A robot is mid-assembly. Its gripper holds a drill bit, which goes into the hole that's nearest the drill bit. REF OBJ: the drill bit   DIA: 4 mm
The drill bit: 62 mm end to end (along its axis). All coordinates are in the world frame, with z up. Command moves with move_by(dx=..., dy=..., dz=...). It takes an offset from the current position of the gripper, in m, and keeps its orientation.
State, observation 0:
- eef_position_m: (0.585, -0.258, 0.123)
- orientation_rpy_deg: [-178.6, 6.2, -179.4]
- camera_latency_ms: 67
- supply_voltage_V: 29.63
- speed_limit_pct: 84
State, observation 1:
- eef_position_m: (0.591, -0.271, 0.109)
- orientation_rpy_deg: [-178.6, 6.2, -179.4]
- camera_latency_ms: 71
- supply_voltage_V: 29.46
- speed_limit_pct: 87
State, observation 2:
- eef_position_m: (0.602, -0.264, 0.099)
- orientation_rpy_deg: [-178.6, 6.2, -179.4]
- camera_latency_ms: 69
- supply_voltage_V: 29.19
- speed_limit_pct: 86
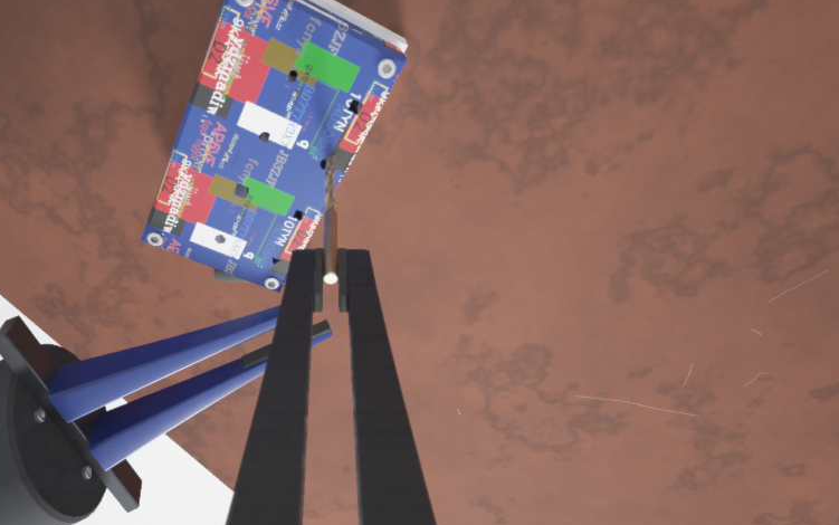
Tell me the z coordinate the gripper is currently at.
0.099 m
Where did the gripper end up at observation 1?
(0.591, -0.271, 0.109)
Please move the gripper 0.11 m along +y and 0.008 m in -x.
move_by(dx=-0.008, dy=0.110, dz=0.000)
